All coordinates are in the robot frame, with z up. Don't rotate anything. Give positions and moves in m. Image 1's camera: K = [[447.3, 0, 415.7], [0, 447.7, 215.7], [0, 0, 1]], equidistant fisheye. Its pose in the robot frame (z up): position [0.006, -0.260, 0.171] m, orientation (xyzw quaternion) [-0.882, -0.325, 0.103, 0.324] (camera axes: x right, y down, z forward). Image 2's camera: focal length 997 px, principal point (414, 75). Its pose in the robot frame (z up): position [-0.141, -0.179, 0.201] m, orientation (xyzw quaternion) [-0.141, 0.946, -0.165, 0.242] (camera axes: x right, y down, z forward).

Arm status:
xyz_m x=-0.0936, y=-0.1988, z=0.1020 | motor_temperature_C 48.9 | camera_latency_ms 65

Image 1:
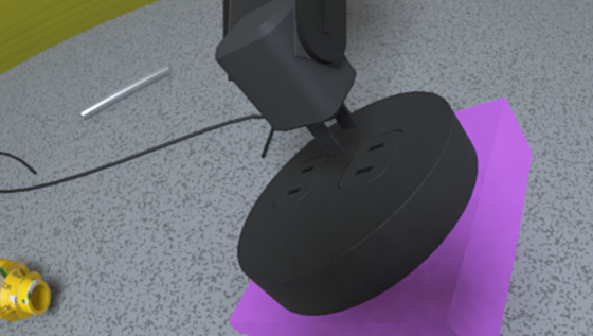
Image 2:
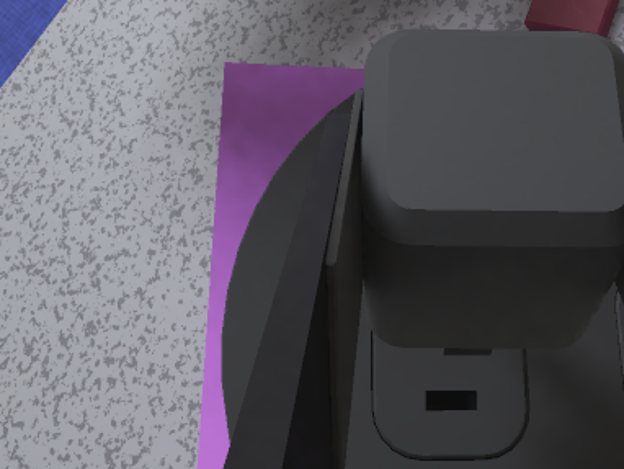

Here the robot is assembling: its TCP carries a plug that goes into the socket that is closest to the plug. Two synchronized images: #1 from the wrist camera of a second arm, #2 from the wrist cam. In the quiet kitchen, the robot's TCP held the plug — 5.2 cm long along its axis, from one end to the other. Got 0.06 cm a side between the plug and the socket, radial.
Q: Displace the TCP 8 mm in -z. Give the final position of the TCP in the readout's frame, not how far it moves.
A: x=-0.0936, y=-0.1988, z=0.0940
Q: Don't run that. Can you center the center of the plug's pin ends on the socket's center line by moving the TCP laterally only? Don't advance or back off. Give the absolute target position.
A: x=-0.0955, y=-0.1945, z=0.1020
